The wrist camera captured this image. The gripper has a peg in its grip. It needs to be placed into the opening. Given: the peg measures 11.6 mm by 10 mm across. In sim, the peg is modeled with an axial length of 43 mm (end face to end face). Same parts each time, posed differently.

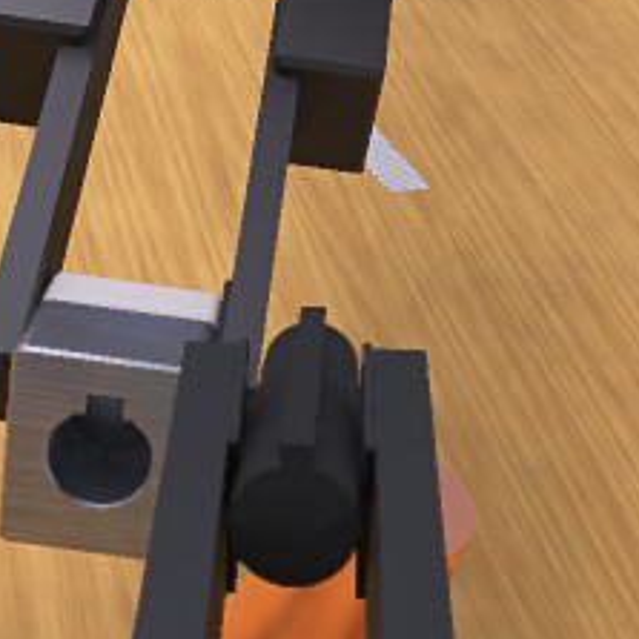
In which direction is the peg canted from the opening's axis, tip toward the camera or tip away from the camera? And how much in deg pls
Away, 8°
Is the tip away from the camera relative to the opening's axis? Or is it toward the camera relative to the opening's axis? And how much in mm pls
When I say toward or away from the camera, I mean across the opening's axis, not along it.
Toward, 16 mm
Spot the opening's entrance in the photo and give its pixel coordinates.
(98, 459)
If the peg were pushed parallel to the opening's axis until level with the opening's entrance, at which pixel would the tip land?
(311, 361)
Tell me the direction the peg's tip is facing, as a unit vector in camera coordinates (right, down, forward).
[0.04, -0.18, 0.98]
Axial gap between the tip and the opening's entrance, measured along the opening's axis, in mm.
2 mm

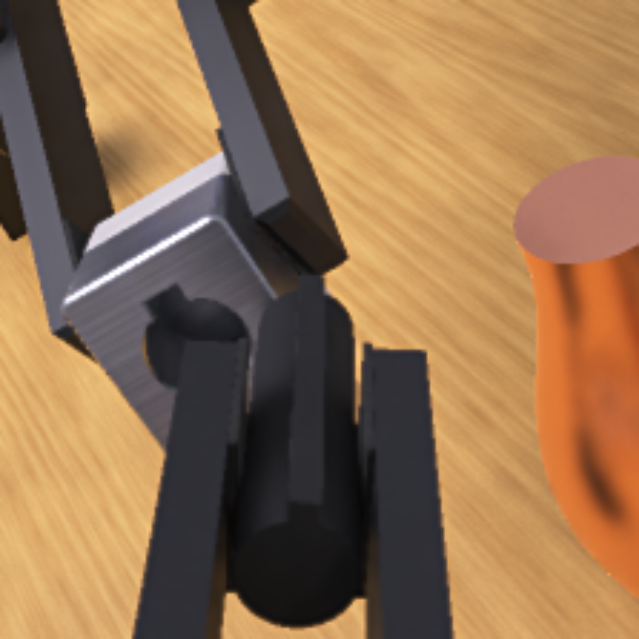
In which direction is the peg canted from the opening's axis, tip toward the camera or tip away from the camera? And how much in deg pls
0°
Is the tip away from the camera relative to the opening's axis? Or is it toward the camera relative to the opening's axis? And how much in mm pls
Toward, 5 mm
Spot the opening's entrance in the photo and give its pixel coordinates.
(197, 348)
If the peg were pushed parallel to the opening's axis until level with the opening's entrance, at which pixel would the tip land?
(306, 317)
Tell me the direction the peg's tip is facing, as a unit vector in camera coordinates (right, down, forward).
[0.03, -0.36, 0.93]
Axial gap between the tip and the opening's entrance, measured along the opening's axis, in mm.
4 mm

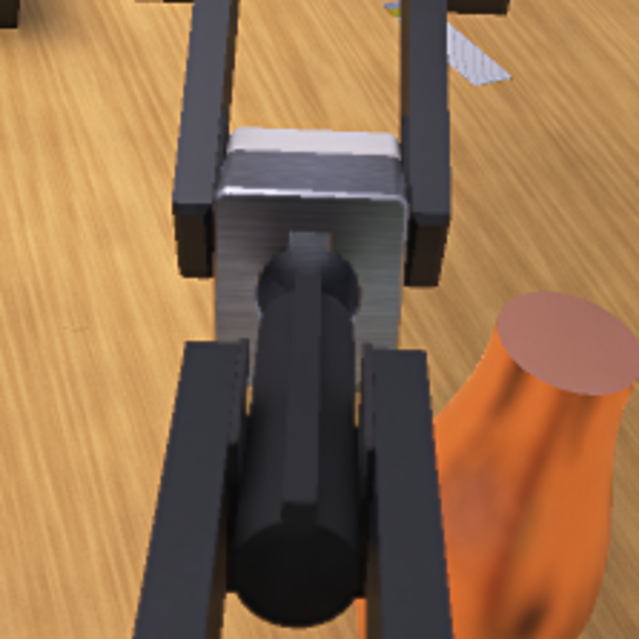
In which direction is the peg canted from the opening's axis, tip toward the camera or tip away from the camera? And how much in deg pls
0°
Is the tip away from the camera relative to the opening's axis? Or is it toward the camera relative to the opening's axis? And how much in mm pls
0 mm
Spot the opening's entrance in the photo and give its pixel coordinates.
(307, 295)
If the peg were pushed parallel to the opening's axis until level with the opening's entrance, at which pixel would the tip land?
(307, 295)
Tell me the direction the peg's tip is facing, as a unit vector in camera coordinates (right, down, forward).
[0.03, -0.36, 0.93]
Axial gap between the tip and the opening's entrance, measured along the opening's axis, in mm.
10 mm

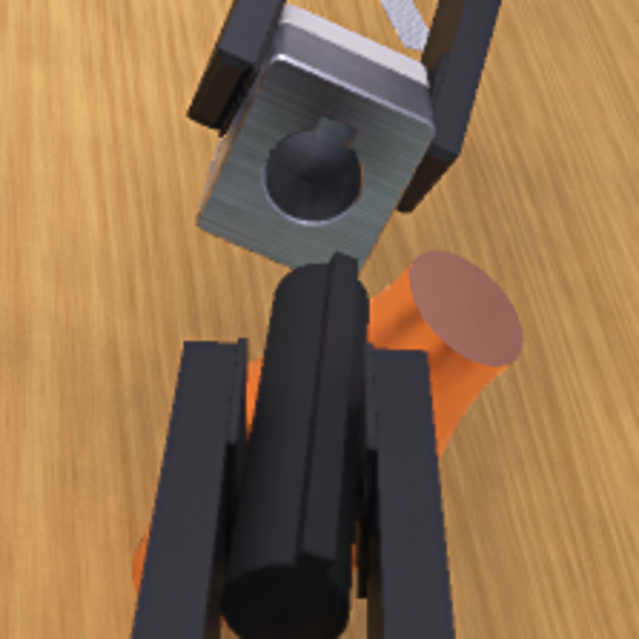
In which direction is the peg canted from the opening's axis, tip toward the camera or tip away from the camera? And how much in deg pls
Toward, 7°
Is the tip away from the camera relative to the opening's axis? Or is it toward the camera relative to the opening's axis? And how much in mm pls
Away, 5 mm
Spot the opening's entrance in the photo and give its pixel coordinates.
(313, 178)
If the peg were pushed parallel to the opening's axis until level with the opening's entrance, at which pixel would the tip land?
(326, 215)
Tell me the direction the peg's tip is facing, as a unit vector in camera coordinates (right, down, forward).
[0.08, -0.51, 0.86]
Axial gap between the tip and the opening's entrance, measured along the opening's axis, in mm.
23 mm

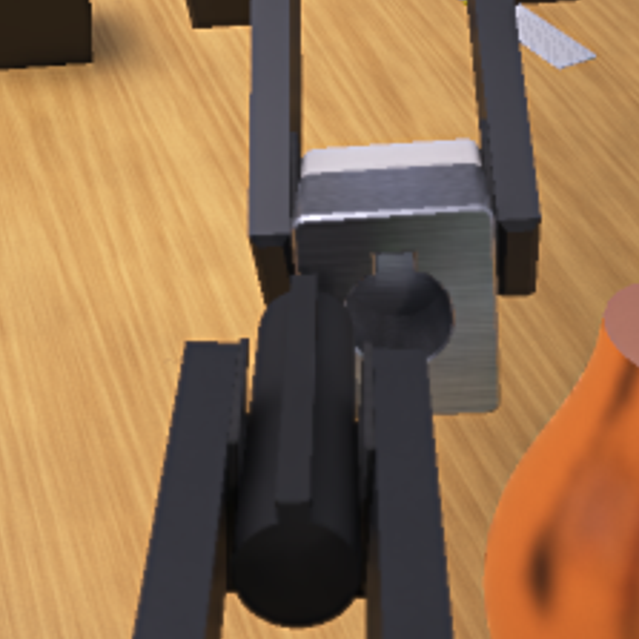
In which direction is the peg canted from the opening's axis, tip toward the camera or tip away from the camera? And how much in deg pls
0°
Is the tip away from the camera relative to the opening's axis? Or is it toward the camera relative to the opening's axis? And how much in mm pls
Away, 1 mm
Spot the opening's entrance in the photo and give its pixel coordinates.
(398, 318)
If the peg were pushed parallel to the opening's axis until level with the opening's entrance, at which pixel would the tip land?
(307, 320)
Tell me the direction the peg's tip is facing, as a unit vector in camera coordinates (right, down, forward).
[0.03, -0.36, 0.93]
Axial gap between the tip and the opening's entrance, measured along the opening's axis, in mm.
3 mm

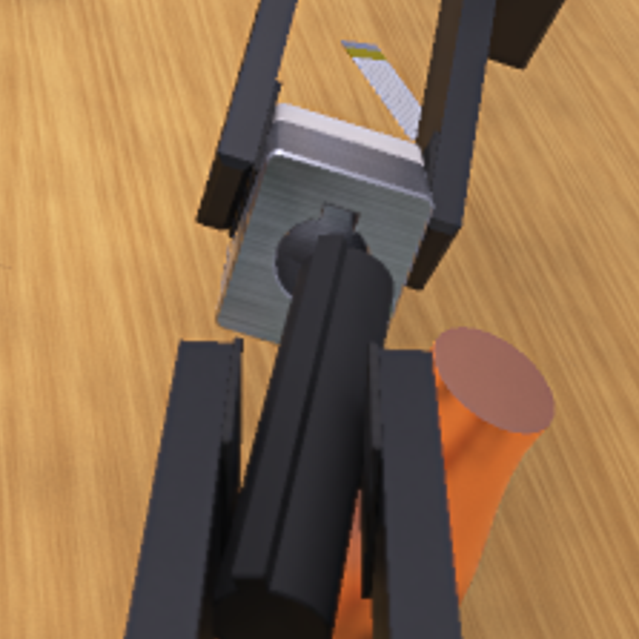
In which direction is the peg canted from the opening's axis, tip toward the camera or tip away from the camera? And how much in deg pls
Toward, 18°
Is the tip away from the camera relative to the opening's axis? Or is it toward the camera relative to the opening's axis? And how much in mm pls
Toward, 7 mm
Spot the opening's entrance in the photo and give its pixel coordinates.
(322, 264)
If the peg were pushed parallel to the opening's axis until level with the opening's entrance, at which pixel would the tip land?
(342, 205)
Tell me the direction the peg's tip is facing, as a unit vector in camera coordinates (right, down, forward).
[0.17, -0.60, 0.78]
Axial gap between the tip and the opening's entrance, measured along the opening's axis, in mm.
25 mm

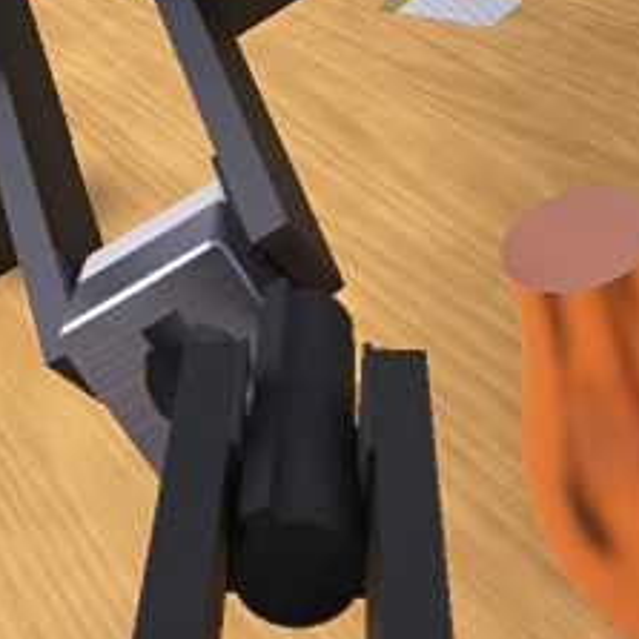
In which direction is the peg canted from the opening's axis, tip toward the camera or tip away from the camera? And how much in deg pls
Toward, 2°
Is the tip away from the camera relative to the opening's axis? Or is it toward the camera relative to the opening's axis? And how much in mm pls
Toward, 6 mm
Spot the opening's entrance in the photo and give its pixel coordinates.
(197, 376)
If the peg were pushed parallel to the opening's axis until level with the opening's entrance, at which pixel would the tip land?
(306, 328)
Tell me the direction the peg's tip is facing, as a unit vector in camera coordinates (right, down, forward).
[0.03, -0.36, 0.93]
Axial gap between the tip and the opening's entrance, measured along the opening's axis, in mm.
1 mm

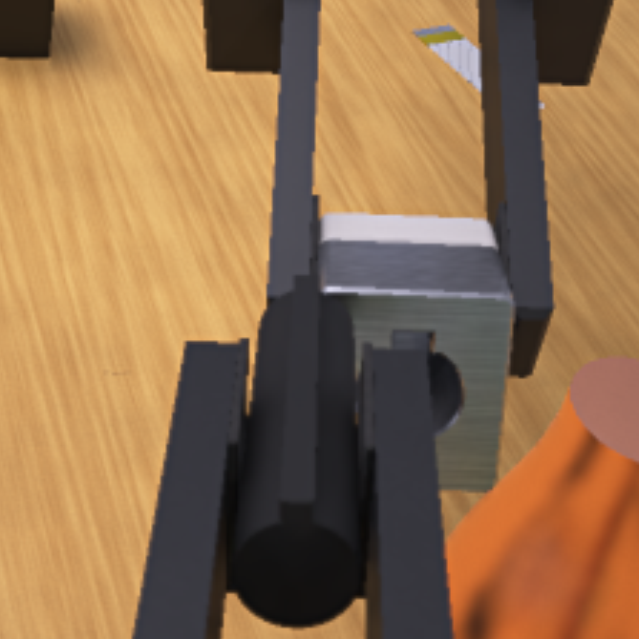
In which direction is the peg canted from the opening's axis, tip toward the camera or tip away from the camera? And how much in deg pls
0°
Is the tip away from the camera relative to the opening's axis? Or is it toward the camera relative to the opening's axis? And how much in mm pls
Toward, 9 mm
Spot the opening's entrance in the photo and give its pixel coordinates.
(409, 394)
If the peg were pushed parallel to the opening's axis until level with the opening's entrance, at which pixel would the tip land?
(306, 322)
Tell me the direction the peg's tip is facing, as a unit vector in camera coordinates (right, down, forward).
[0.03, -0.36, 0.93]
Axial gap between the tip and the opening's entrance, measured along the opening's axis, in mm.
2 mm
